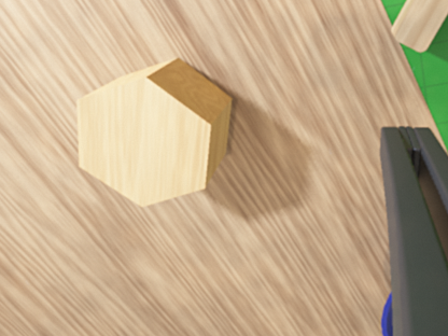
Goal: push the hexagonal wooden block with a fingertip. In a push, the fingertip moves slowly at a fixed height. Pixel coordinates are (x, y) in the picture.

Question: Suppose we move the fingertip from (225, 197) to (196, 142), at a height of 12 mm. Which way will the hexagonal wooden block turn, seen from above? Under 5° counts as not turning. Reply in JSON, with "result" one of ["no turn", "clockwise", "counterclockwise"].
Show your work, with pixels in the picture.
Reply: In the picture, it goes mostly up.
The center of mass is at (160, 130). Projected to the push's height, it's at (166, 124).
The push's line passes right of the center of mass.
Pushing up, right of the center of mass, turns it counterclockwise.
Answer: {"result": "counterclockwise"}
